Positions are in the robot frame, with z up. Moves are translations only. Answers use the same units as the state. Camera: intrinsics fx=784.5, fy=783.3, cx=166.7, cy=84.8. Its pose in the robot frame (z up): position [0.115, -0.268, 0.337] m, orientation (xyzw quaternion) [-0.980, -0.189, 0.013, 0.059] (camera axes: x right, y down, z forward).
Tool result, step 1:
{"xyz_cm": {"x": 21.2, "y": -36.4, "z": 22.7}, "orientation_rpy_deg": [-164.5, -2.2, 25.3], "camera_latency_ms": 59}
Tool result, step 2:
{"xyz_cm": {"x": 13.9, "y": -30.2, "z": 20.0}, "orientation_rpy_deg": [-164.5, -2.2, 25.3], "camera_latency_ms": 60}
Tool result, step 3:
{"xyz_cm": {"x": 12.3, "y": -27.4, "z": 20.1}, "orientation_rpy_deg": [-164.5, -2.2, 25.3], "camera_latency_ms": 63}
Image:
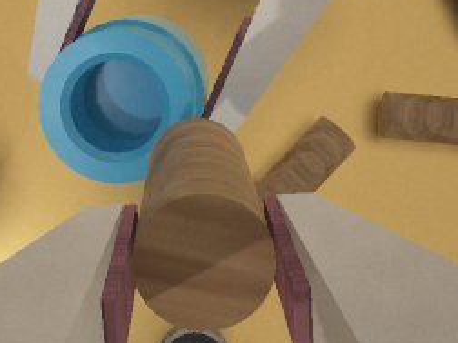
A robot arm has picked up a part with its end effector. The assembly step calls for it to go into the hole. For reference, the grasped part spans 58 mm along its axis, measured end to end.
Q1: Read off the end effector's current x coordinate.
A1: 12.3

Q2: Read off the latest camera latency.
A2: 63 ms

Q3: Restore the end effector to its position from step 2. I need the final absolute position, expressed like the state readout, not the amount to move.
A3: {"x": 13.9, "y": -30.2, "z": 20.0}

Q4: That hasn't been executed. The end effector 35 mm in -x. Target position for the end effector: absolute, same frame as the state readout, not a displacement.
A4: {"x": 8.8, "y": -27.4, "z": 20.1}

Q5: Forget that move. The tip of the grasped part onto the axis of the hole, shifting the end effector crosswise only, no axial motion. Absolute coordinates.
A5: {"x": 10.0, "y": -27.2, "z": 20.2}
